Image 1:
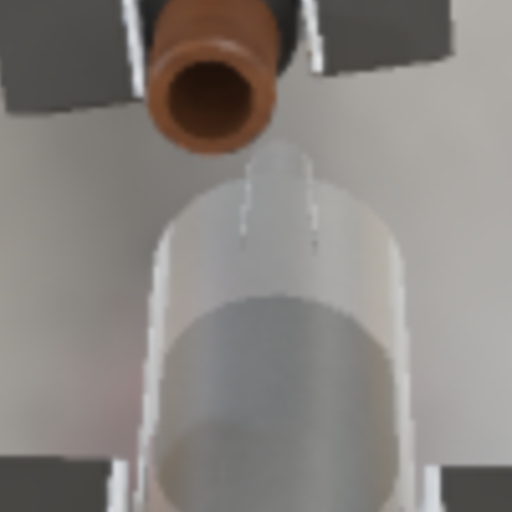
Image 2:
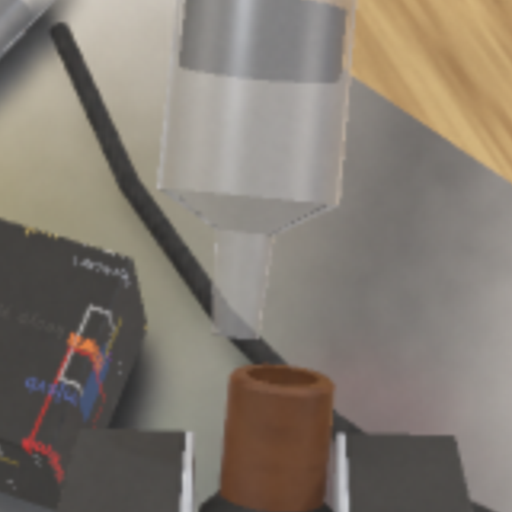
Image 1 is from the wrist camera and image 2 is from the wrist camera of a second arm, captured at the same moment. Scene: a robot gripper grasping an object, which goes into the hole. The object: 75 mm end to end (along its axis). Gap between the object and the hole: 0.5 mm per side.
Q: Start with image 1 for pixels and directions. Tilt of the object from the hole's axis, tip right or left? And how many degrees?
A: left, 1 degree
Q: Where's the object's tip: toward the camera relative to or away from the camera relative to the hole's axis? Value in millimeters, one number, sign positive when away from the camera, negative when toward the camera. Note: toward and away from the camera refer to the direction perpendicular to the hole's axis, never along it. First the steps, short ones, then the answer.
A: Image 1: tip at (279, 165), hole at (210, 100)
Image 2: tip at (235, 336), hole at (282, 376)
Let g be the gap along the axis, d the offset away from image 1's camera, and s the offset to the right in image 1
s ≈ 4.9 mm
In image 1 it looks 3.8 mm out along the axis: 0.45 g + 0.89 d - 0.03 s = 3.8
In image 2 it looks 2.9 mm out along the axis: 0.97 g + 0.23 d + 0.04 s = 2.9
Solving: g = 2.0 mm, d = 3.4 mm
Answer: 3.4
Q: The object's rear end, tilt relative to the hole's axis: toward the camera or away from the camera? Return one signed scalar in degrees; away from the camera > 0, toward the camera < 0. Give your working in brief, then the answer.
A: If it were straight, the object would be seen about 28° from end-on
It's seen about 36° from end-on
Its rear end leans 36 - 28 = 8° away from the camera, so its tip points toward the camera
Answer: 8
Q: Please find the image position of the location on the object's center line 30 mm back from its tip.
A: (276, 478)
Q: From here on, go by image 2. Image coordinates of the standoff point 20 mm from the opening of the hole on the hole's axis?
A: (304, 133)
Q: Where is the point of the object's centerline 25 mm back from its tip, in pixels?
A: (262, 44)
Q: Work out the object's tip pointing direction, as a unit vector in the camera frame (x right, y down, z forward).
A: [-0.10, 0.99, -0.13]
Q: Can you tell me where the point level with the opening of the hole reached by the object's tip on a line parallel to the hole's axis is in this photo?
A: (233, 359)
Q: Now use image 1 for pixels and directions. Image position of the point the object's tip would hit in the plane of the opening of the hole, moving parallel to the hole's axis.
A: (279, 151)
